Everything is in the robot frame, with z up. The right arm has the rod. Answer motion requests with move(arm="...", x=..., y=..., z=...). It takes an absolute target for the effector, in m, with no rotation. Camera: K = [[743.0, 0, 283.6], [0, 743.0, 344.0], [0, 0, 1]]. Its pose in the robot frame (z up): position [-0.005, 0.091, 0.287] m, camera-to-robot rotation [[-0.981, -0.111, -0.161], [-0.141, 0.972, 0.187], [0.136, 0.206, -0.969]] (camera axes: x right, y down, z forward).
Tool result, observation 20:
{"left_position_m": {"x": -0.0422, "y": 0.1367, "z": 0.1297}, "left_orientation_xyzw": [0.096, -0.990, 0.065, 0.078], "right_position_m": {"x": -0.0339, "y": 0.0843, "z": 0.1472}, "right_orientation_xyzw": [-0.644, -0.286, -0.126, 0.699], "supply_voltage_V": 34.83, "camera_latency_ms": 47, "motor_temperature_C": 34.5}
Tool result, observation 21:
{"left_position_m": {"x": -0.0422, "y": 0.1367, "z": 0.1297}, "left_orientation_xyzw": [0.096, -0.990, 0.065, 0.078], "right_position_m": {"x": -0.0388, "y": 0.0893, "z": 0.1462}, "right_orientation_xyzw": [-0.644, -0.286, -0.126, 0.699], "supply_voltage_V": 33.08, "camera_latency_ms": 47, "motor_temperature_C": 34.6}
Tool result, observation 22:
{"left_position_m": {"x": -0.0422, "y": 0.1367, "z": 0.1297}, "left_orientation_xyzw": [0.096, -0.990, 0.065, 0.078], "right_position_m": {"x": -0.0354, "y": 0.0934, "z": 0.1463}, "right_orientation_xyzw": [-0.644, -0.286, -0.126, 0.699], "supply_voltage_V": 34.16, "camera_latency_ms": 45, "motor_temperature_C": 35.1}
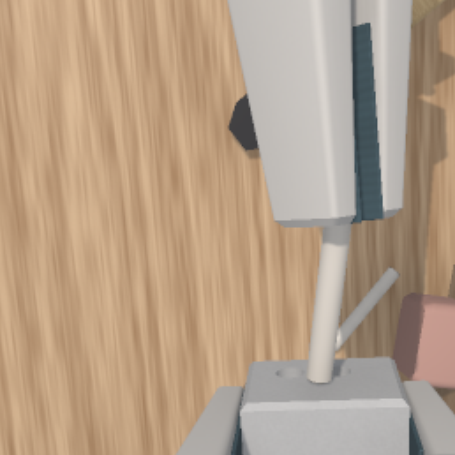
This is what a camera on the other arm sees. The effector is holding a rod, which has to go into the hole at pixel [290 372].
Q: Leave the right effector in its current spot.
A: move(arm="right", x=-0.0354, y=0.0934, z=0.1463)
